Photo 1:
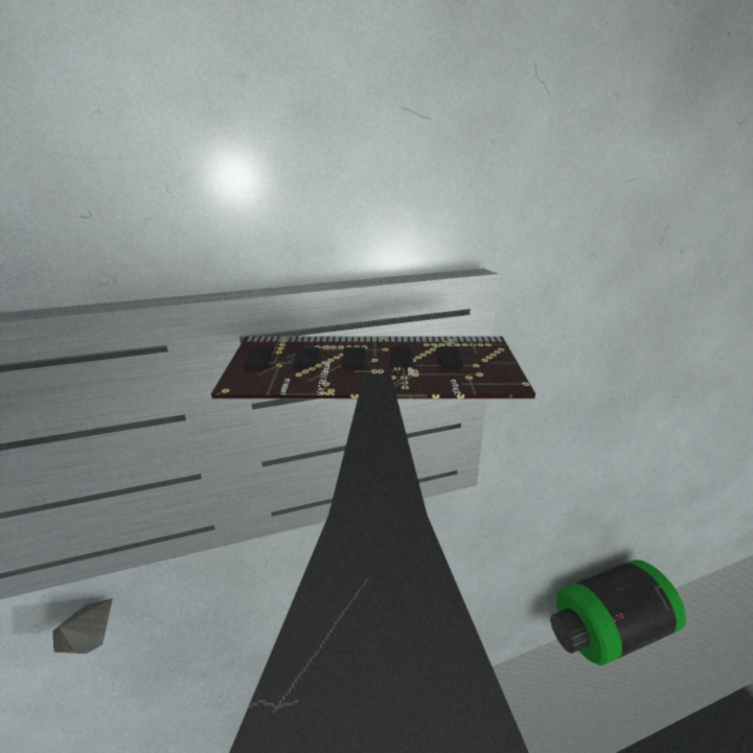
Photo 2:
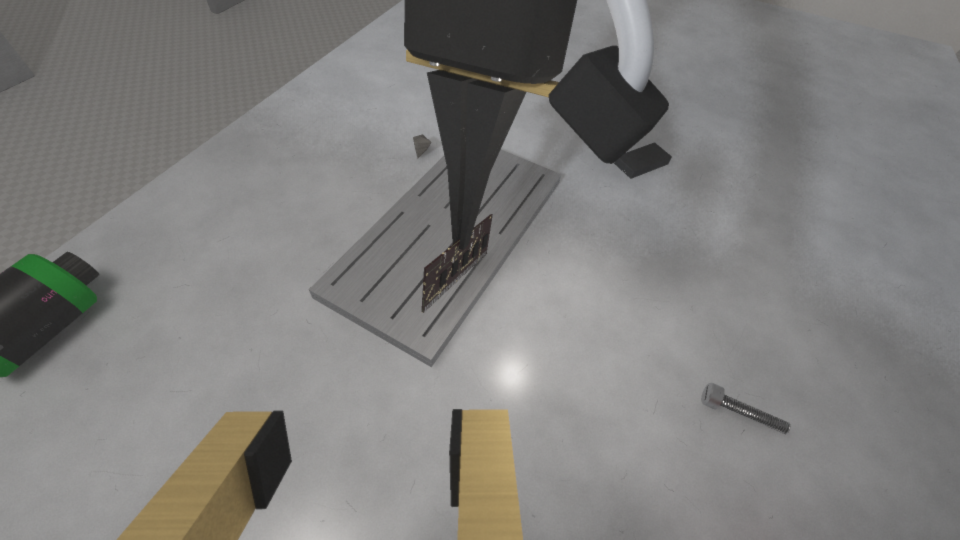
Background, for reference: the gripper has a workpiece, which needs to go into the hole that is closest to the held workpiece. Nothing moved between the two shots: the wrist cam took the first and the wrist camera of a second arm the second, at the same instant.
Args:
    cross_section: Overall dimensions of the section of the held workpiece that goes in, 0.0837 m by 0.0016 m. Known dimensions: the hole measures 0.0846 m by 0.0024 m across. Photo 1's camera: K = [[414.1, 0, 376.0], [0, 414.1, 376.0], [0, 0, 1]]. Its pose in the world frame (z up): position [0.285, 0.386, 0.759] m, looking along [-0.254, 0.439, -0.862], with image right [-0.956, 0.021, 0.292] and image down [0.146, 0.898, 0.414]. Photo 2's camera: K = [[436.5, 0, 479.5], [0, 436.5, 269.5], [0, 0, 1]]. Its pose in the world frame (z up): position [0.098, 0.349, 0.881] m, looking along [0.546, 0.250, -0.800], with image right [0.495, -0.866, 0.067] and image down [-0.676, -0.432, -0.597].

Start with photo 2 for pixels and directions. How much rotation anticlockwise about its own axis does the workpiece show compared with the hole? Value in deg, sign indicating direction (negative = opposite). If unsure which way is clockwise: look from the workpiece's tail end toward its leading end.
0

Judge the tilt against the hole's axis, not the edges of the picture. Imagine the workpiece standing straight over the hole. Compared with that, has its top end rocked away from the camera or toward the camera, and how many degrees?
Away from the camera, 18 degrees.

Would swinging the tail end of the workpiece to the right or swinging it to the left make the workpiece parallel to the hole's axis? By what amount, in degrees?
left, 3 degrees

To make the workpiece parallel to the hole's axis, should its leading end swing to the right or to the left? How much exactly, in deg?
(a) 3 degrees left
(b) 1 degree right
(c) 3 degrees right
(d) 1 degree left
c
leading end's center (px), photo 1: [374, 337]
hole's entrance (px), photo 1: [363, 324]
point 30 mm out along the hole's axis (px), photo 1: [390, 355]
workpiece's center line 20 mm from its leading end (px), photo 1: [373, 369]
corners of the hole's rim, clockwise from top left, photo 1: [242, 335], [467, 308], [467, 315], [244, 342]
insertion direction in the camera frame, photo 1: [-0.29, -0.41, 0.86]
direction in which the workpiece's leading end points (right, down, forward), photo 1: [0.00, -0.53, 0.85]
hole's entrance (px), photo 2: [457, 291]
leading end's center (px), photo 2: [457, 280]
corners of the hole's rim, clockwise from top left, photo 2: [483, 252], [486, 254], [425, 336], [422, 334]
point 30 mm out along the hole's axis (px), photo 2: [458, 265]
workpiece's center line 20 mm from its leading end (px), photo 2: [460, 255]
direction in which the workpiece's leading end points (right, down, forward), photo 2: [-0.12, 0.81, 0.58]
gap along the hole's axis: 13.6 mm
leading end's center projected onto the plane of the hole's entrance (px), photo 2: [456, 291]
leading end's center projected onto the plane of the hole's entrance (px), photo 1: [363, 325]

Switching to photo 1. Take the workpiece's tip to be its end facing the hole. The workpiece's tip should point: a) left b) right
a
